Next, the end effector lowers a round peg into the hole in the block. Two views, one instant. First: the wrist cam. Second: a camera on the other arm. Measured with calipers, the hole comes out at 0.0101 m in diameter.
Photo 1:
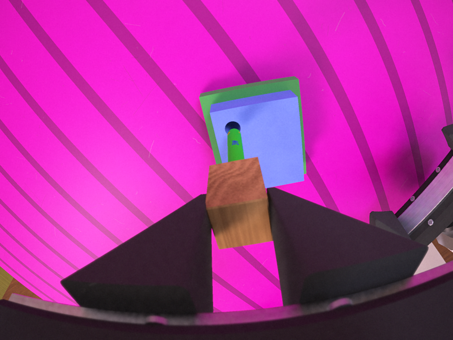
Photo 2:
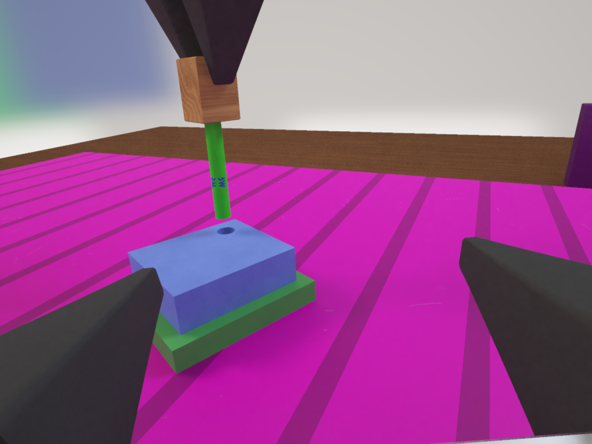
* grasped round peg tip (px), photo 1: (234, 135)
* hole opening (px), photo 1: (232, 128)
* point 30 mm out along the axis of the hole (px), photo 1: (234, 149)
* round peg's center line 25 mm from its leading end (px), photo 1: (235, 153)
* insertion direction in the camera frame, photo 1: [-0.01, -0.51, 0.86]
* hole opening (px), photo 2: (225, 230)
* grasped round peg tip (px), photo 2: (223, 216)
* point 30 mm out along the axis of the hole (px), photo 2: (219, 178)
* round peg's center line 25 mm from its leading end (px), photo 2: (218, 172)
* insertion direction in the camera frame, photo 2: [0.04, 0.93, 0.37]
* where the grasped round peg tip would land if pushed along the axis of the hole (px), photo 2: (225, 231)
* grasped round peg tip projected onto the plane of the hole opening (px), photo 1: (233, 129)
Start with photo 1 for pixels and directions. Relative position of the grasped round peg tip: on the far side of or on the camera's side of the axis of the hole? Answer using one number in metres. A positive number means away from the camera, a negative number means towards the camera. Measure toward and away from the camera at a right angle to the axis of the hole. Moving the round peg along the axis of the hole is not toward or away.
0.0007
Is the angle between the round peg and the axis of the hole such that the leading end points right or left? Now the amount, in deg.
0°
